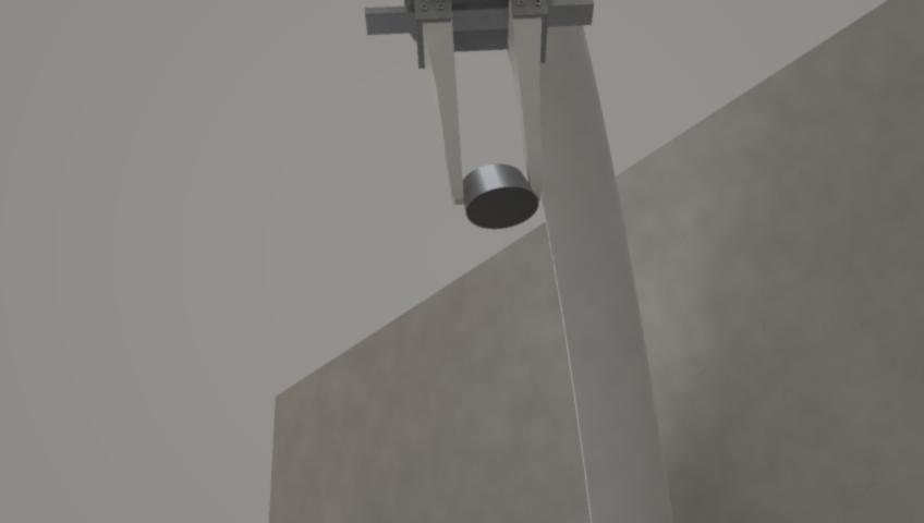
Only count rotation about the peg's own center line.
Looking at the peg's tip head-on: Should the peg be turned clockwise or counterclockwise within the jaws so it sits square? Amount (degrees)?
Clockwise, 8°
